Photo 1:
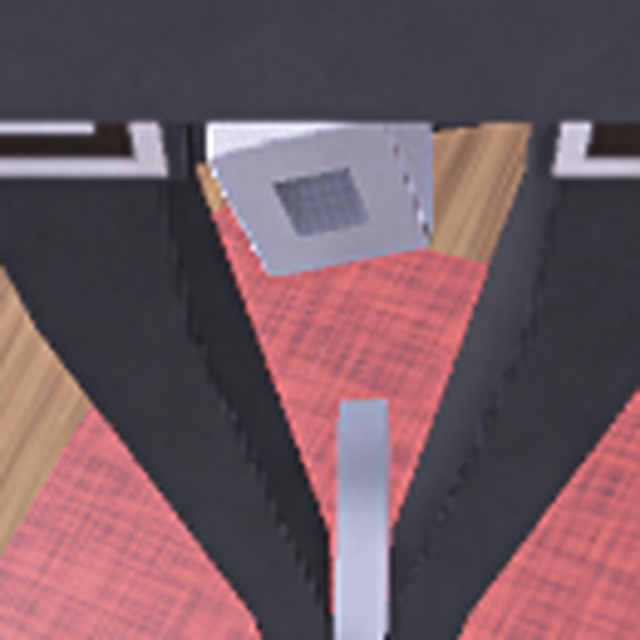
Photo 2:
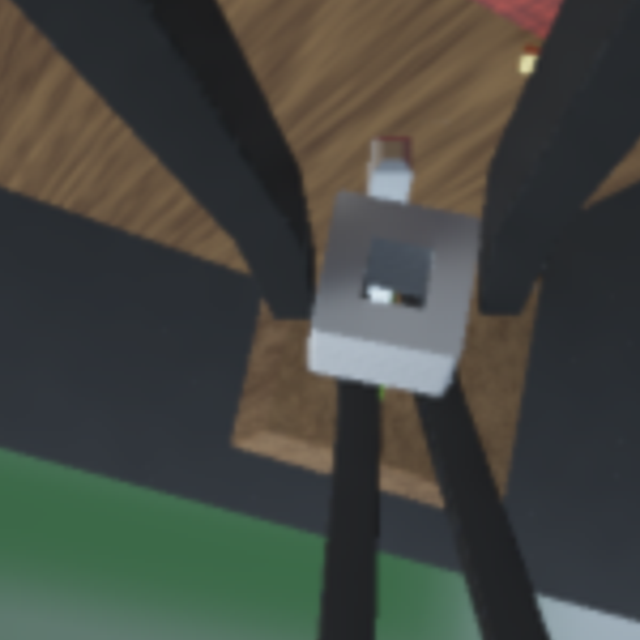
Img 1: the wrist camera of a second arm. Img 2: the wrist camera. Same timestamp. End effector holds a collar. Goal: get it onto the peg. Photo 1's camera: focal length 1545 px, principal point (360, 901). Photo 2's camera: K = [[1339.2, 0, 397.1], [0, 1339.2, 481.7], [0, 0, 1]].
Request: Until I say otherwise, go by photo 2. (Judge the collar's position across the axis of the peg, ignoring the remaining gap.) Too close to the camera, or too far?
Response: Too close.
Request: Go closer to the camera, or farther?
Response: Farther.
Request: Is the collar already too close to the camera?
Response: Yes
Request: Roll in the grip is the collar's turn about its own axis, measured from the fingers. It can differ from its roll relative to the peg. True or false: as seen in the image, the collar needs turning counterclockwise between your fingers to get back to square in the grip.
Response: True
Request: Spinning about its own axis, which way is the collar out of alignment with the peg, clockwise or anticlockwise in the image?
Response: It's out clockwise.
